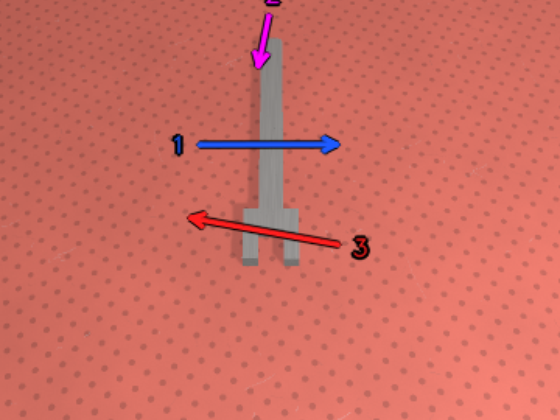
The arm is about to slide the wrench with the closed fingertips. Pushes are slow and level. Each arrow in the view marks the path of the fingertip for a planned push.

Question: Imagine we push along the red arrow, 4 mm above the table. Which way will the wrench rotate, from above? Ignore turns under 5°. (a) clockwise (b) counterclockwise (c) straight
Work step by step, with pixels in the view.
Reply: The push goes from [338, 244] to [191, 218].
In the view, it goes mostly left.
The center of mass is at [271, 150].
The push's line passes below the center of mass.
Pushing left, below the center of mass, turns it clockwise.
Answer: a
